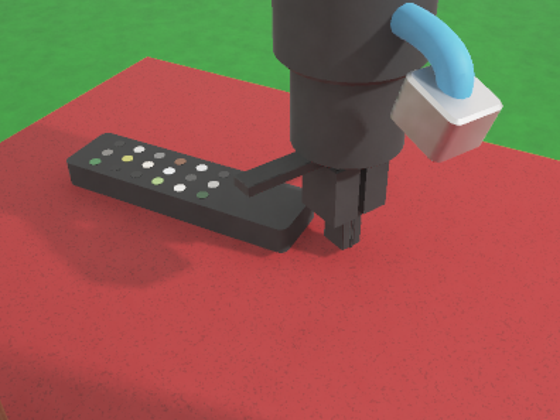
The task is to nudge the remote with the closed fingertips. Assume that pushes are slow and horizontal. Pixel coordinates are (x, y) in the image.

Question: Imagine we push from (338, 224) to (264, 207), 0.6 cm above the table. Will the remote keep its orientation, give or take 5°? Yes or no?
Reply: Yes
